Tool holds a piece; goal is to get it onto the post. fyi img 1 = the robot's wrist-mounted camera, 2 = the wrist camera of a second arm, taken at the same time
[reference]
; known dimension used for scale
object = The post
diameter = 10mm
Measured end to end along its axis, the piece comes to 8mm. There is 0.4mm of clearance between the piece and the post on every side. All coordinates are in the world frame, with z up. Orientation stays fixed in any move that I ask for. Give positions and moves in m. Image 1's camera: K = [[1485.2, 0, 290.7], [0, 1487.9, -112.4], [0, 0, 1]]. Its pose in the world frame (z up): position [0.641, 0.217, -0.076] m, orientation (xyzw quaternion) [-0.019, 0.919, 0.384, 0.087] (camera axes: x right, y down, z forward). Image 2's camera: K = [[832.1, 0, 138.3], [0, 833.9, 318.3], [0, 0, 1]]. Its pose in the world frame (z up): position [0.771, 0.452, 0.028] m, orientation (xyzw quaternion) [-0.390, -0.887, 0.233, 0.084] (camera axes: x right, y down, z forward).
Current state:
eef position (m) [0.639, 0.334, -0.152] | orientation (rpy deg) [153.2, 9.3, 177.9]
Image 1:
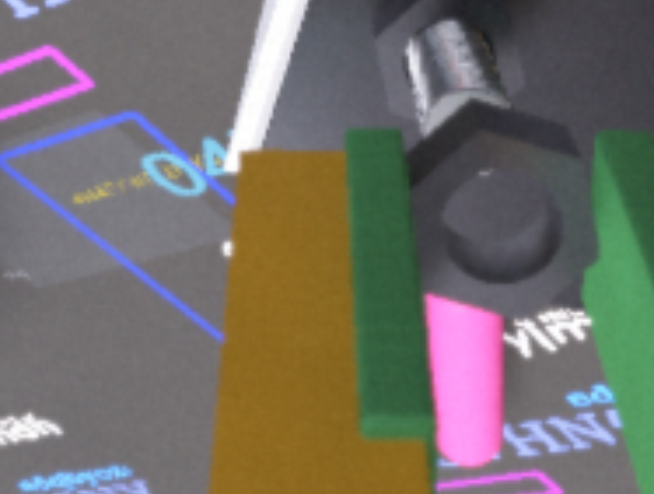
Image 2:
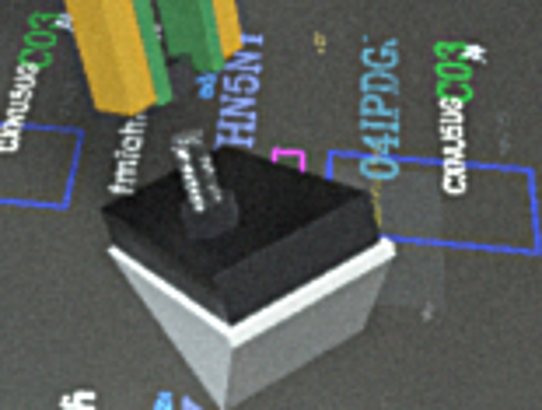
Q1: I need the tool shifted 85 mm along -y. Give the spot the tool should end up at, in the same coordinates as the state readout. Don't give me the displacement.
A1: [0.639, 0.249, -0.152]
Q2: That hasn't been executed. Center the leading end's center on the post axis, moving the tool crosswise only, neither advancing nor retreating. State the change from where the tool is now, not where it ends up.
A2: [0.000, 0.000, 0.000]
